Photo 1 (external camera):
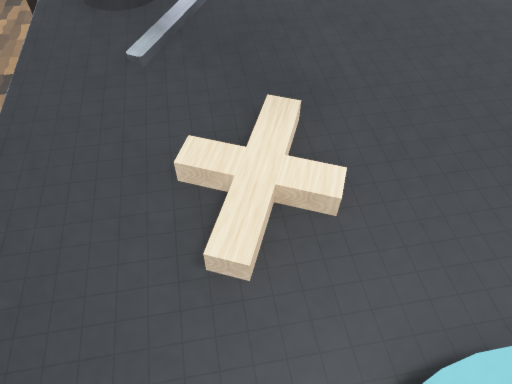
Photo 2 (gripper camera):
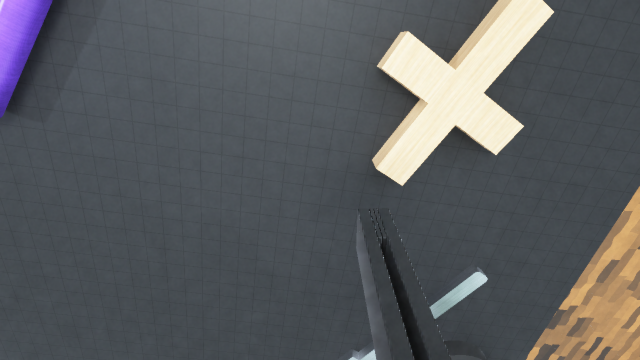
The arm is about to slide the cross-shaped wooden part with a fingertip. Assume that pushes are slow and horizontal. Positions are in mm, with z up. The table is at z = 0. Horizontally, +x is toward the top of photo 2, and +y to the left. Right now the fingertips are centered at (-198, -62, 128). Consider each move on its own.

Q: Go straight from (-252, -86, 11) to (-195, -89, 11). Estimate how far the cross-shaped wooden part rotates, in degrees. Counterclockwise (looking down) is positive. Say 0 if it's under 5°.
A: -17

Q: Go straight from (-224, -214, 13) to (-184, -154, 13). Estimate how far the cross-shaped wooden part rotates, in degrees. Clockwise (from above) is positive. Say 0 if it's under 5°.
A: 0

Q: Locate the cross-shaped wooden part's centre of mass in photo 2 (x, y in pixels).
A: (450, 96)

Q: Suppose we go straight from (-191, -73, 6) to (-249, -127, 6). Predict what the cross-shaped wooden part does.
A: It slides, and turns counterclockwise by about 35° (seen from above).

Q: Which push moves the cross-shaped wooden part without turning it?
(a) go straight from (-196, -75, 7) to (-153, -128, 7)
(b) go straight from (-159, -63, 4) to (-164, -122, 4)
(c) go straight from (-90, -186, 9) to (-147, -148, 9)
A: (c)

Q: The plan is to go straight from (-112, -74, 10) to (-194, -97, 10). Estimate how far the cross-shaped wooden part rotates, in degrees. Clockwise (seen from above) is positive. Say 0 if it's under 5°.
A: -35

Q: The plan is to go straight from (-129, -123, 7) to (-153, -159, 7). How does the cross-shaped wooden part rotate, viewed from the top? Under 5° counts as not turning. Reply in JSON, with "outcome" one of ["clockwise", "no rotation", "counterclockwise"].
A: {"outcome": "clockwise"}

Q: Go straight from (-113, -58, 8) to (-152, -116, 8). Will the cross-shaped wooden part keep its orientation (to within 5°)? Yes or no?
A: Yes

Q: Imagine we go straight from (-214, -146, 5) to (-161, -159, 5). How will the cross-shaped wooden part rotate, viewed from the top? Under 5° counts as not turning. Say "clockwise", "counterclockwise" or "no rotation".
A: counterclockwise

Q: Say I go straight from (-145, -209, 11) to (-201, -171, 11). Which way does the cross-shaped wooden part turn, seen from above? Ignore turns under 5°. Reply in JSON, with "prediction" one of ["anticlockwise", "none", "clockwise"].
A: {"prediction": "clockwise"}

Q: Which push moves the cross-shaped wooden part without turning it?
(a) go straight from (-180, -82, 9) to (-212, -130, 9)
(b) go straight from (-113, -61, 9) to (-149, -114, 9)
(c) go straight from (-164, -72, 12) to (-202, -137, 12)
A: (b)
